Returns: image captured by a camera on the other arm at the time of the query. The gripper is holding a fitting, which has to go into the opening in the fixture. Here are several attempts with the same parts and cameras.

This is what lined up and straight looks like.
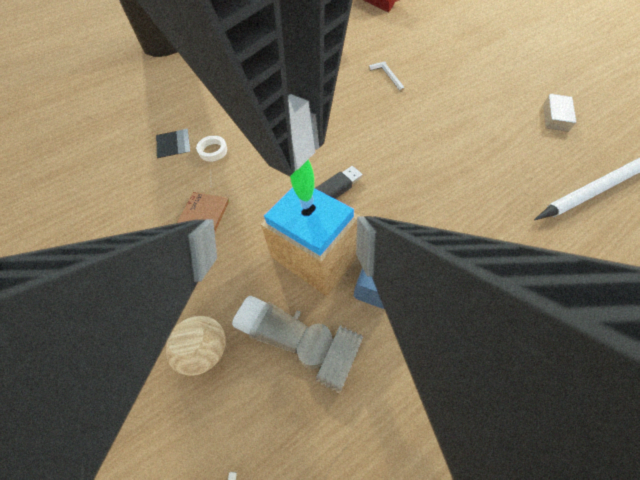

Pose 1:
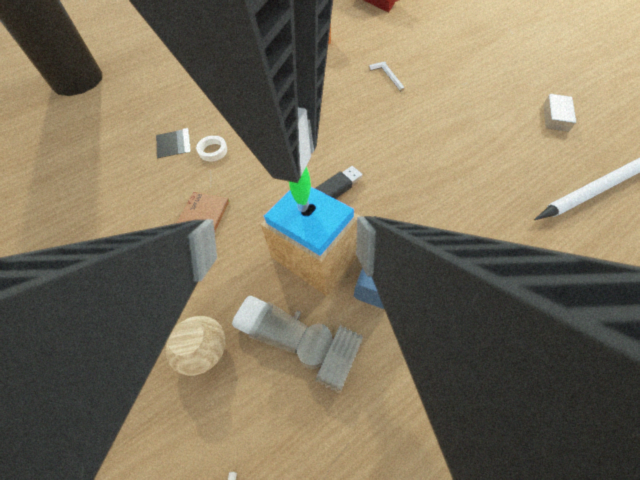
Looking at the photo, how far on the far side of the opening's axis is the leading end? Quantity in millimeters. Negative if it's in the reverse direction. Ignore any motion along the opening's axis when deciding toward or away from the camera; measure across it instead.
3.0
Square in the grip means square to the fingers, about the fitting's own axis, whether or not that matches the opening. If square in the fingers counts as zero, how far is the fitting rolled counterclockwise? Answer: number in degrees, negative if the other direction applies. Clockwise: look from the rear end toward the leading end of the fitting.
0
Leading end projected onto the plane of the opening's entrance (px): x=303, y=207
